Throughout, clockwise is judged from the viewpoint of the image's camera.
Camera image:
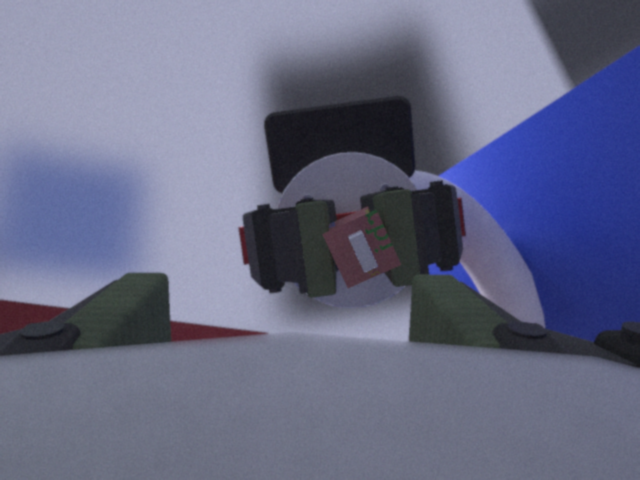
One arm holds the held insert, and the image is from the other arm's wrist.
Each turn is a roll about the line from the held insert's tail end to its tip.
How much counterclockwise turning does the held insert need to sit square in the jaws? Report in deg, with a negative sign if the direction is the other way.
-17.2

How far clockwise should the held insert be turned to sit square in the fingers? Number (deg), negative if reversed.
17.2
